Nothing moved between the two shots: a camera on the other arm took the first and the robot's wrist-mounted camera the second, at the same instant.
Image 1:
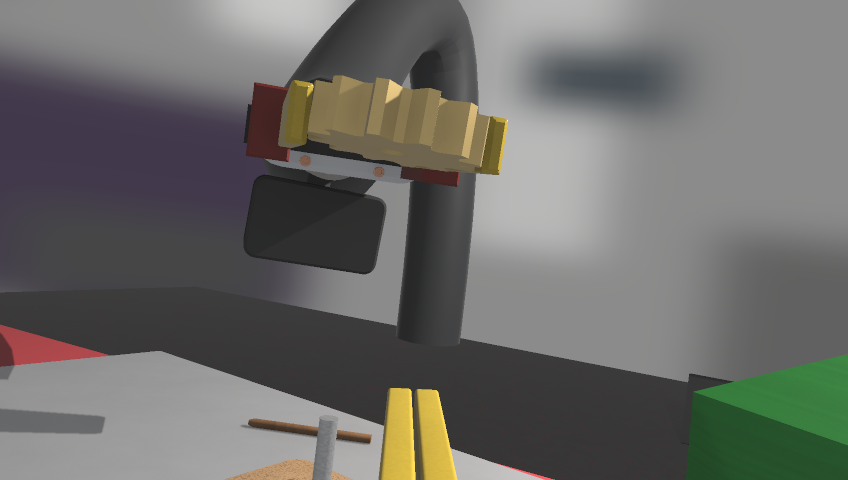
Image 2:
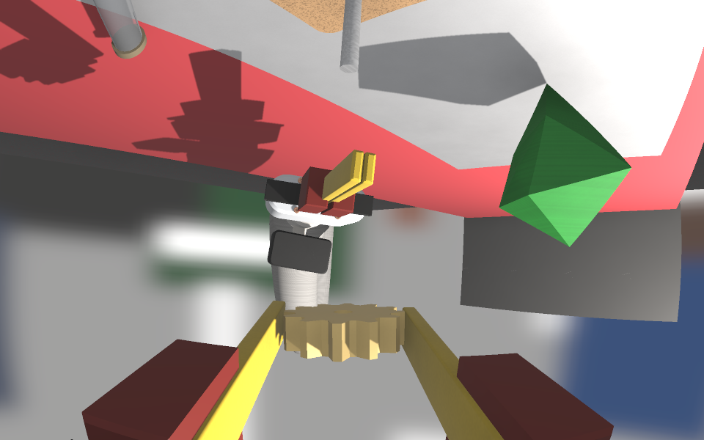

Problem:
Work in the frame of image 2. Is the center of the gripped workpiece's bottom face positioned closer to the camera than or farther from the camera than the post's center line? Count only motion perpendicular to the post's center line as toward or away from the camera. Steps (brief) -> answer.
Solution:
Image 2: leading end at (343,311), post at (349,68)
Image 1: leading end at (393,152), post at (329,418)
Let g be the gap along the axis, d the offset away from image 2's camera, and s the offset to the right in image 2
s ≈ 2.9 mm
In image 2 it looks 93.4 mm out along the axis: 0.87 g + 0.49 d - 0.01 s = 93.4
In image 1 it looks 73.0 mm out along the axis: 0.96 g - 0.29 d + 0.05 s = 73.0
Solving: g = 86.9 mm, d = 36.4 mm
Answer: farther
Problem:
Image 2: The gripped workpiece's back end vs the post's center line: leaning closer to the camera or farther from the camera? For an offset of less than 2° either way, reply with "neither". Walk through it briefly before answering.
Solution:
If it were straight, the gripped workpiece would be seen about 99° from end-on
It's seen about 99° from end-on
Its back end leans 99 - 99 = 0°
Answer: neither
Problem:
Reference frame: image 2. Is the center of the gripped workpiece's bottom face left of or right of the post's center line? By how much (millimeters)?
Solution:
right, 2.9 mm
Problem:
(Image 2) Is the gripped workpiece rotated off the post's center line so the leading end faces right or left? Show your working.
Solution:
Leading end at (343,311)
10 mm back along its center line: (343,335)
If it were straight, that would be at (342,335)
The difference has a component of 1.5 px right
At about 2.42 px/mm, that's 1.5 / 2.42 = 0.6 mm
Its back end leans asin(0.6 / 10) = 3° that way, so its leading end points left
Answer: left
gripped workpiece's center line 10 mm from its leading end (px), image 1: (399,118)
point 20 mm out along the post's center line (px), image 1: (336,359)
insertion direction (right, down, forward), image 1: [-0.12, 0.99, 0.01]
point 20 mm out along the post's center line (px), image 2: (345,121)
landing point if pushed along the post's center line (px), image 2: (354,108)
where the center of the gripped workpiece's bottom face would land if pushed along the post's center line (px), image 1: (355,458)
